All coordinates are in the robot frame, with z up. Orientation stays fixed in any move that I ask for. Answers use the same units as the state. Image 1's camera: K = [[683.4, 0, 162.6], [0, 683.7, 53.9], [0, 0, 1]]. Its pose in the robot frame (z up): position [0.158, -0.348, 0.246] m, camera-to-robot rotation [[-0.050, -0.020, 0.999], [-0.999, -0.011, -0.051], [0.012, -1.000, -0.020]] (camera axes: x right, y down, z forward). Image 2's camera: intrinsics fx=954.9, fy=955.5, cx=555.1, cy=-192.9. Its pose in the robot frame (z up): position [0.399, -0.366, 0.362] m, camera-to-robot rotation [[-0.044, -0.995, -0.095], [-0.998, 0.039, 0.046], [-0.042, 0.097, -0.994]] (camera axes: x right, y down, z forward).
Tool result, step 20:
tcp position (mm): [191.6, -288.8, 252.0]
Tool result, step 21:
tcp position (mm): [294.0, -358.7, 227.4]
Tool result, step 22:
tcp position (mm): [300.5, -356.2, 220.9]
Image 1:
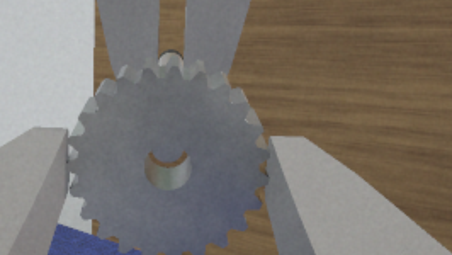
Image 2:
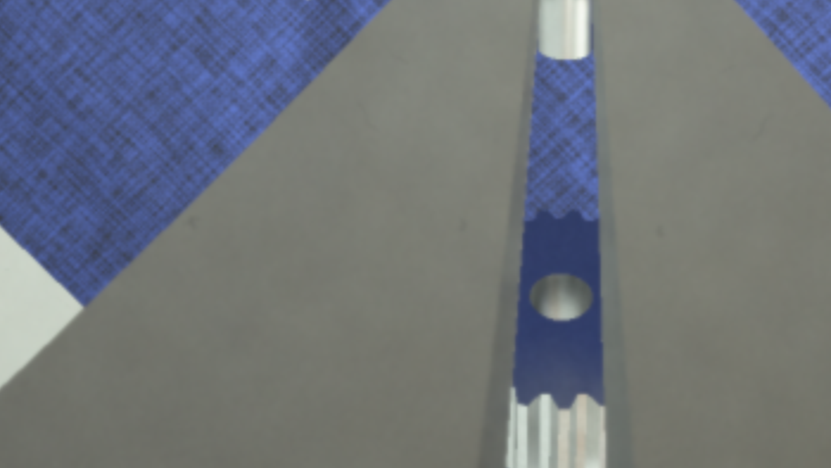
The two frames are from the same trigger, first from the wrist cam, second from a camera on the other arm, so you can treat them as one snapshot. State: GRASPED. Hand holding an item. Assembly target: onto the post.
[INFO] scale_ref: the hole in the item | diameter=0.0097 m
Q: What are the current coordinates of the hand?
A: [300.5, -356.2, 220.9]

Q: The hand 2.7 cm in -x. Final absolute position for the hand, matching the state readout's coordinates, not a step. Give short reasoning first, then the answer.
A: Now at [300.5, -356.2, 220.9]
Move by [-27.0, 0.0, 0.0]
x: 300.5 - 27.0 = 273.5
y: -356.2 + 0.0 = -356.2
z: 220.9 + 0.0 = 220.9
=> [273.5, -356.2, 220.9]

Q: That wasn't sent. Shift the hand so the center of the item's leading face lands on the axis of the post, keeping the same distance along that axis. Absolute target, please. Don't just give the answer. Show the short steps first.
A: Now at [300.5, -356.2, 220.9]
Move by [1.5, 0.4, -10.9]
x: 300.5 + 1.5 = 302.0
y: -356.2 + 0.4 = -355.8
z: 220.9 - 10.9 = 210.0
=> [302.0, -355.8, 210.0]
